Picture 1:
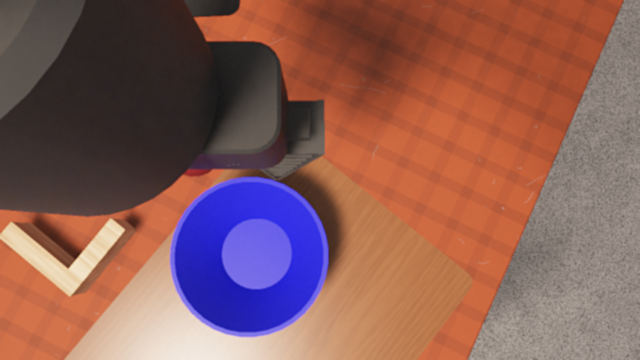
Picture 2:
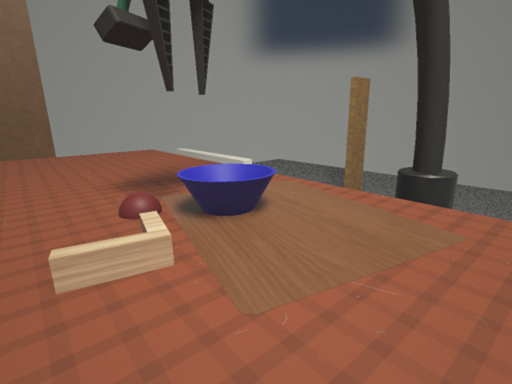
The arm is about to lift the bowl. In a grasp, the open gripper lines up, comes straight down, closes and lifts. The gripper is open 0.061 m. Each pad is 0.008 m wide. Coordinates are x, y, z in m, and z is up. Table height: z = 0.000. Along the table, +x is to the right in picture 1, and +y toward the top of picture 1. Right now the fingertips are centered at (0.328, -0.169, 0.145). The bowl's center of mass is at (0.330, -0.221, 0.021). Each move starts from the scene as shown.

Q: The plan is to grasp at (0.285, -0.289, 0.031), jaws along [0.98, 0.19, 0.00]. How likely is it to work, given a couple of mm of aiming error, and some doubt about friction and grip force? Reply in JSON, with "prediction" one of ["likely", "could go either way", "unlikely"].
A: {"prediction": "unlikely"}

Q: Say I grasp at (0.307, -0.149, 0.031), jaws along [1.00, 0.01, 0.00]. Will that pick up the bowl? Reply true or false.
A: false

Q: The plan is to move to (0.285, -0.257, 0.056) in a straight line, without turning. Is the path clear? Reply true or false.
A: true

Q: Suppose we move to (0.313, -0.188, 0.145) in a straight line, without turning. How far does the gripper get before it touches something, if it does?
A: All the way
